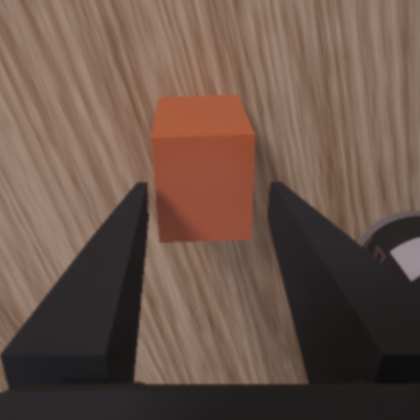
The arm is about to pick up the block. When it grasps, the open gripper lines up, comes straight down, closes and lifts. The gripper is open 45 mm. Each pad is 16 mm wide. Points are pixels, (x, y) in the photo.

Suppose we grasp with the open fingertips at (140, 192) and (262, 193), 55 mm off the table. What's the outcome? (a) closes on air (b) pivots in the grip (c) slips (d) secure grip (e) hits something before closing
a
